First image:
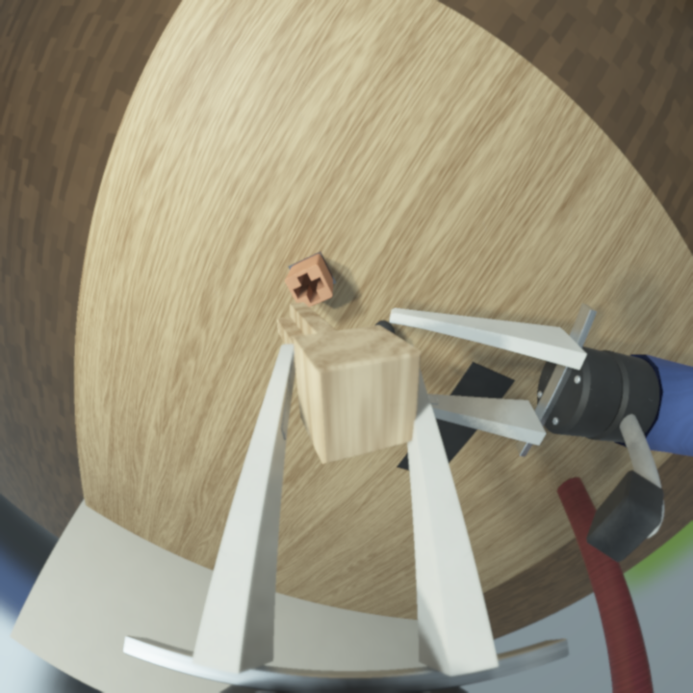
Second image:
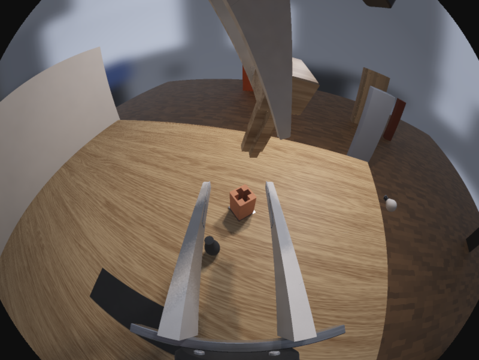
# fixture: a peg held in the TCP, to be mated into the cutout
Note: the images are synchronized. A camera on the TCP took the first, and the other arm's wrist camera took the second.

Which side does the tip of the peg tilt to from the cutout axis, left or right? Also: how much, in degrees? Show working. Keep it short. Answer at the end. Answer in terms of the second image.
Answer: Tip at (251, 148)
50 mm back along its center line: (265, 118)
If it were straight, that would be at (255, 107)
The difference has a component of 10.3 px right
At about 1.1 px/mm, that's 10.3 / 1.1 = 9.4 mm
Its rear end leans asin(9.4 / 50) = 11° that way, so its tip points left
Answer: 11° left
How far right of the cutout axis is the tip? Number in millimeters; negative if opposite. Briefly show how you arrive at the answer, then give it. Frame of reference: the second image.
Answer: Tip at (251, 148), cutout at (243, 194)
Gap along the axis ≈ 87.9 mm
Pushed straight in, it lands at (246, 194)
Its miss has a component of 3.7 px right
Scale that way ≈ 0.66 px/mm
Offset = 3.7 / 0.66 = 5.6 mm
Answer: 5.6
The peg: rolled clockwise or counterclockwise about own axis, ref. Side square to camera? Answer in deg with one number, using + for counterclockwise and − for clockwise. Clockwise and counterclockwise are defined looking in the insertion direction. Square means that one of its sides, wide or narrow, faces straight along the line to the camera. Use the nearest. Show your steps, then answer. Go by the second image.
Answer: Across its tip, its midline runs from (241, 148) to (261, 148)
Square to the camera, that would run from (241, 144) to (261, 153)
So it's rolled about 29° counterclockwise
Answer: 29
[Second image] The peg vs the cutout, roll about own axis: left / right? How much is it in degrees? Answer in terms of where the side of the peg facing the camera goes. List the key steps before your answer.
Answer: Across its tip, its midline runs from (241, 148) to (261, 148)
Matched to the cutout, that would run from (242, 152) to (260, 145)
So it's rolled about 24° left
Answer: 24° left
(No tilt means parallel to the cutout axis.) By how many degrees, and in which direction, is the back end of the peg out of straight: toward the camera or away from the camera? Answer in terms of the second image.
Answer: 16°, toward the camera
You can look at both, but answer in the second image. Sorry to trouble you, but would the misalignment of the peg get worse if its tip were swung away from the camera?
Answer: Yes
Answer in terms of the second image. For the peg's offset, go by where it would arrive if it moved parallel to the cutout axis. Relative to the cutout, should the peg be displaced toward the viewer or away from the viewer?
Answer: Toward the viewer
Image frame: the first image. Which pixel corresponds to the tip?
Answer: (297, 322)
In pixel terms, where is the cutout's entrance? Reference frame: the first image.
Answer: (308, 288)
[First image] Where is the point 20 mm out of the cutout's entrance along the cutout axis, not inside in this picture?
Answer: (306, 295)
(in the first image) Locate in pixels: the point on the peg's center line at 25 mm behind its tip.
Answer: (308, 335)
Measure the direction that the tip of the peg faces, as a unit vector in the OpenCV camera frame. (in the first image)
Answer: [-0.35, -0.30, 0.89]
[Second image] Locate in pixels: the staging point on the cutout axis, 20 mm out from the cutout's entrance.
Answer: (243, 186)
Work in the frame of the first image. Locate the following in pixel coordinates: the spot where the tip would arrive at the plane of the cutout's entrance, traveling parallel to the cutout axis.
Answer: (308, 281)
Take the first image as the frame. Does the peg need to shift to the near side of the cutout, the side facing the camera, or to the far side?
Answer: far
